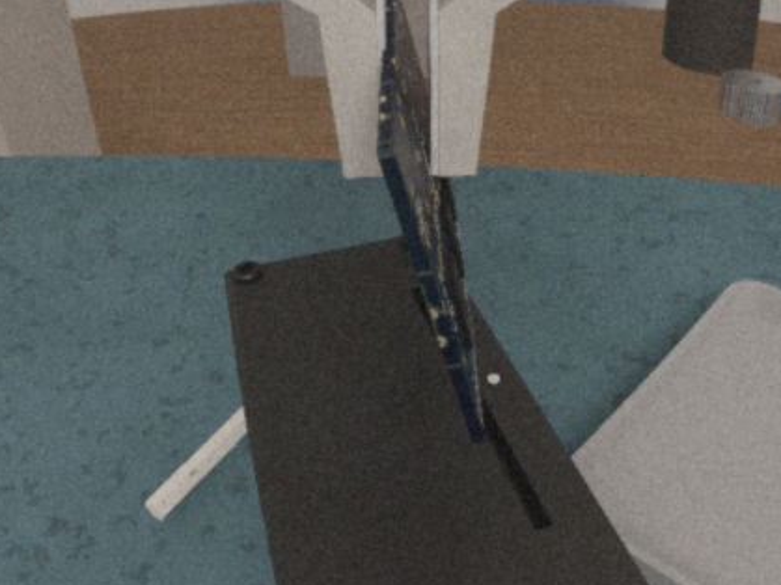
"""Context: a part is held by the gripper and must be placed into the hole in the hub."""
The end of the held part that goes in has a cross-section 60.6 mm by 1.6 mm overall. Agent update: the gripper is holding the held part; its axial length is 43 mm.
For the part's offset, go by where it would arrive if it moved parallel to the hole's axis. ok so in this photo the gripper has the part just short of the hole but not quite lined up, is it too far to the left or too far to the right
too far to the left
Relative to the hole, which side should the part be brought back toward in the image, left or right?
Right
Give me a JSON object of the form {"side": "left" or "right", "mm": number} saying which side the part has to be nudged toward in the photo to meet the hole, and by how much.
{"side": "right", "mm": 1.4}
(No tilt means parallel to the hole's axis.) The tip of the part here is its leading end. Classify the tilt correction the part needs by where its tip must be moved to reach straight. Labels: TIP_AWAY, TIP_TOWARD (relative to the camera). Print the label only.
TIP_TOWARD
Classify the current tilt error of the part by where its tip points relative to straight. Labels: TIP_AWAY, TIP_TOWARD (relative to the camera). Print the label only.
TIP_AWAY
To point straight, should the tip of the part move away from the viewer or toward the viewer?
toward
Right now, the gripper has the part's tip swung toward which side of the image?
Right
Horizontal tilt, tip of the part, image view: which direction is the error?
Right
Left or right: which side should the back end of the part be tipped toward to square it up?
Right
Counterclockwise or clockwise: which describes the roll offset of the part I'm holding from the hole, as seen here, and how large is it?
Clockwise, 17°.
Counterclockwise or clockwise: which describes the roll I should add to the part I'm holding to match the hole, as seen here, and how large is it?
Counterclockwise, 17°.
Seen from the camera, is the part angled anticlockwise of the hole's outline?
No
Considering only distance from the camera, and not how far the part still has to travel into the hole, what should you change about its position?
Move it closer to the camera
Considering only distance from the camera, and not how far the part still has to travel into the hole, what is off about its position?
It is too far from the camera
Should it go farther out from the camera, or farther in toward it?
Farther in toward the camera, 3.4 mm.
